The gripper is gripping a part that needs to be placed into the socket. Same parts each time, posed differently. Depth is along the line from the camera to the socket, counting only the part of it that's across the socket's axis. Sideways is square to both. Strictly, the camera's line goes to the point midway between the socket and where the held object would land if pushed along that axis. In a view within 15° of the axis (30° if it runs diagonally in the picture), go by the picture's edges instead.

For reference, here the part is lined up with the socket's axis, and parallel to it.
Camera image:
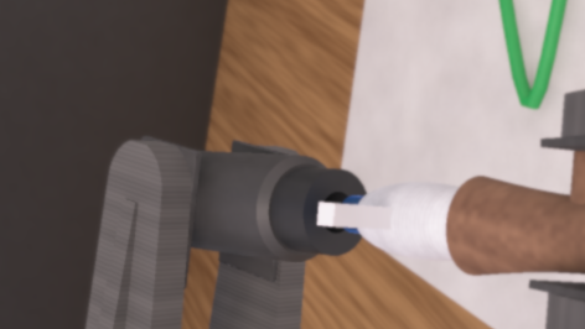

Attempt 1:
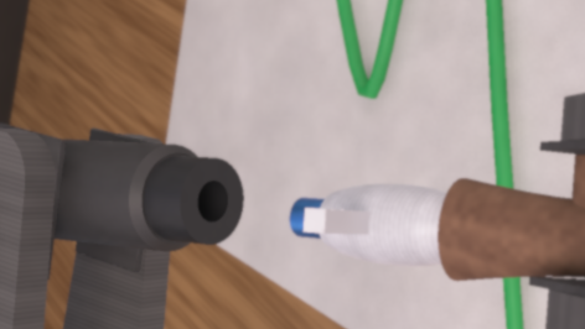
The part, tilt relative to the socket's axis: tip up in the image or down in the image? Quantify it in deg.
0 degrees

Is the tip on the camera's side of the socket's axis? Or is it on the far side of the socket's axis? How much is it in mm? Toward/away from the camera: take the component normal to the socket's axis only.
Camera's side, 3.2 mm

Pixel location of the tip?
(300, 217)

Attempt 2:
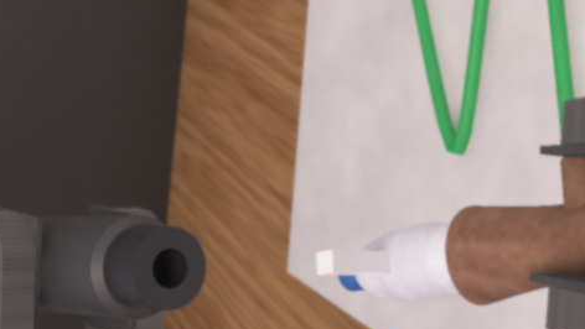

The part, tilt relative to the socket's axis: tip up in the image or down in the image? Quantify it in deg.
Down, 7 degrees

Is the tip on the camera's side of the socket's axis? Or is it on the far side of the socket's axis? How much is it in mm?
Far side, 9.6 mm

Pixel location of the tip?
(351, 273)

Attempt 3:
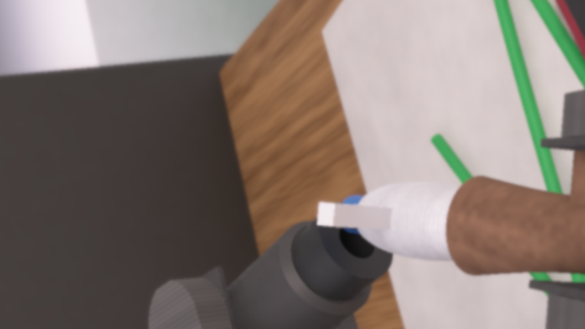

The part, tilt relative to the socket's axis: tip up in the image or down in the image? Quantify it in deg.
Up, 31 degrees

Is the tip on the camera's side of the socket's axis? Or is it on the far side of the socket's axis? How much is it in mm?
Camera's side, 0.7 mm

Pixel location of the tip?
(352, 213)
